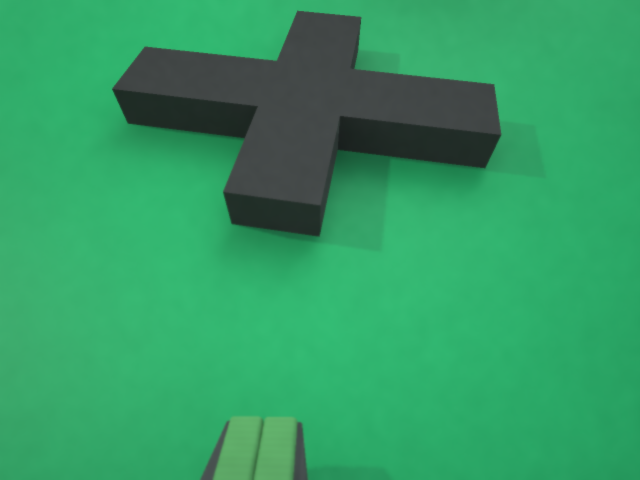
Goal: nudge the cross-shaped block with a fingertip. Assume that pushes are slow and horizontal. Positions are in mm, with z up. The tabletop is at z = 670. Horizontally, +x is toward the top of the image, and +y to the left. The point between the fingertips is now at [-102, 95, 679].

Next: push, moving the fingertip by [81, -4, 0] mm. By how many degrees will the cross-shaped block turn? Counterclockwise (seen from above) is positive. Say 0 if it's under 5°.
0

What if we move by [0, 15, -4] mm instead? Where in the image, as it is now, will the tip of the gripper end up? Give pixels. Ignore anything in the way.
[194, 452]

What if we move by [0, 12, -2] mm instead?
[206, 449]
